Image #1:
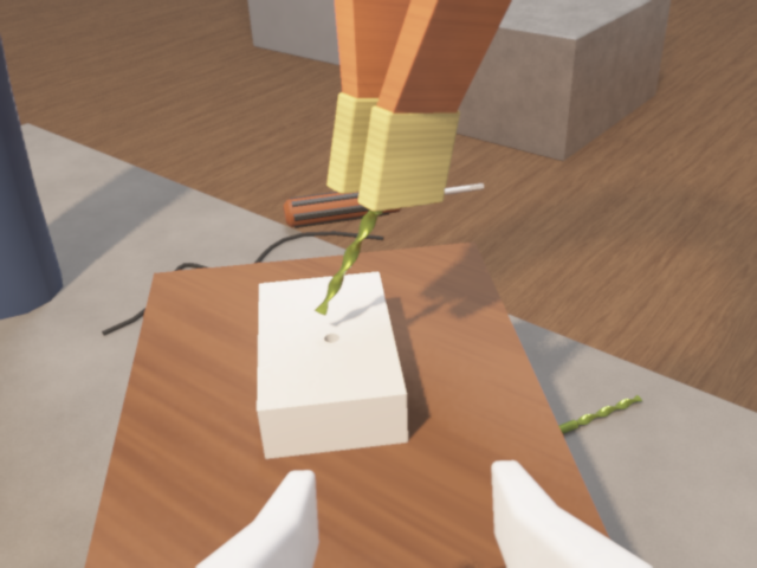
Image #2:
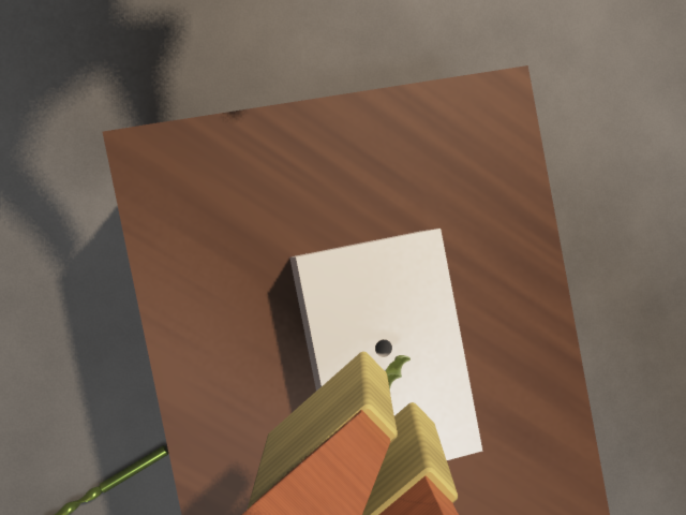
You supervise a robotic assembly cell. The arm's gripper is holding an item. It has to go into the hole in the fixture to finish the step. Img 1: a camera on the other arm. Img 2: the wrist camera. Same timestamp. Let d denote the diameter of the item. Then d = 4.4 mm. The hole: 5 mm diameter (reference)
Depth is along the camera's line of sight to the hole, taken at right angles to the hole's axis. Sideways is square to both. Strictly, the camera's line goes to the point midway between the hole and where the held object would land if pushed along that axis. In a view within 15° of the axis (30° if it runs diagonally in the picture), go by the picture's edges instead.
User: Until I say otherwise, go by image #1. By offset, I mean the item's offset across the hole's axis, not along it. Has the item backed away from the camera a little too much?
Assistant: Yes
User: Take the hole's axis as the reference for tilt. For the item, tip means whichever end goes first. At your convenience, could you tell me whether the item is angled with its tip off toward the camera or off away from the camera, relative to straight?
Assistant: Toward
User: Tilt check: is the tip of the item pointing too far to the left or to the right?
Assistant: left
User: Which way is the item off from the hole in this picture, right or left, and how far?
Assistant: Left, 3 mm
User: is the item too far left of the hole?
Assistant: yes
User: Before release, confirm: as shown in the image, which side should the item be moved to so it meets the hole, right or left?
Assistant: Right
